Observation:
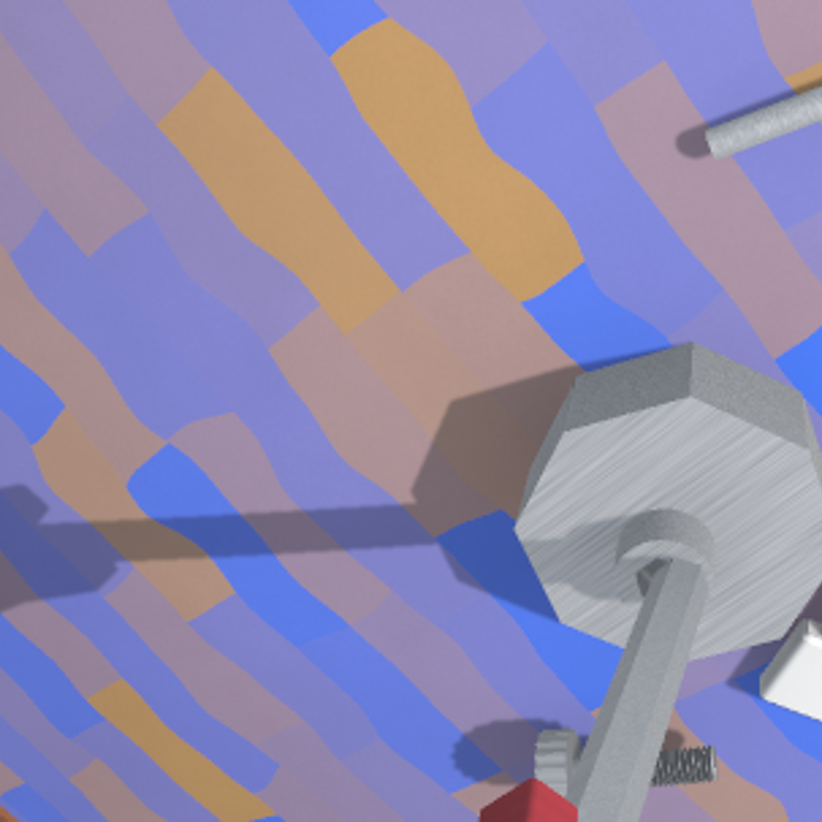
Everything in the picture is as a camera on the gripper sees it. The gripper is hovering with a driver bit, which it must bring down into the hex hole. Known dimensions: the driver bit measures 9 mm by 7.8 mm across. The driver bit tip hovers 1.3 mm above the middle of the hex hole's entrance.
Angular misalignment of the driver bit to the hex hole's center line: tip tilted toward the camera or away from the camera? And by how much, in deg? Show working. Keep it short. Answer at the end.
Tip at [682, 580]
50 mm back along its center line: [615, 770]
If it were straight, that would be at [670, 818]
The difference has a component of 38.8 px toward the camera
At about 5.41 px/mm, that's 38.8 / 5.41 = 7.2 mm
Its tail end leans asin(7.2 / 50) = 8° that way, so its tip points away from the camera
Answer: Away, 8°
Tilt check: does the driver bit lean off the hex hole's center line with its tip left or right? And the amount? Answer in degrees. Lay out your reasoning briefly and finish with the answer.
Tip at [682, 580]
50 mm back along its center line: [615, 770]
If it were straight, that would be at [670, 818]
The difference has a component of 57.7 px left
At about 8.18 px/mm, that's 57.7 / 8.18 = 7.1 mm
Its tail end leans asin(7.1 / 50) = 8° that way, so its tip points right
Answer: Right, 8°
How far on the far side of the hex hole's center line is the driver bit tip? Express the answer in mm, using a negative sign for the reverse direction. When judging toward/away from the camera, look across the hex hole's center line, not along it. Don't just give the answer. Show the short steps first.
Tip at [682, 580], hex hole at [663, 581]
Gap along the axis ≈ 1.3 mm
Pushed straight in, it lands at [682, 575]
Its miss has a component of 7.5 px toward the camera
Scale that way ≈ 5.02 px/mm
Offset = 7.5 / 5.02 = 1.5 mm
Answer: -1.5
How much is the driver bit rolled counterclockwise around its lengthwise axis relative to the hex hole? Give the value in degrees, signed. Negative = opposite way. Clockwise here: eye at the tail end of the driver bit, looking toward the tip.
6
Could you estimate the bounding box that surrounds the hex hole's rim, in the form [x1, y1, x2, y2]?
[636, 558, 691, 603]
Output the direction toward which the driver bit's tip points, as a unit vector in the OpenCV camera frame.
[0.15, -0.30, 0.94]
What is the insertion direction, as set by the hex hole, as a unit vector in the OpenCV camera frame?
[0.02, -0.44, 0.90]
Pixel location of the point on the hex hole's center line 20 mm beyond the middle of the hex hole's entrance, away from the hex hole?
[658, 663]
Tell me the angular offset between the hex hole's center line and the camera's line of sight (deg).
37°
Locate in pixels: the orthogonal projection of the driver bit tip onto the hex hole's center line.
[663, 586]
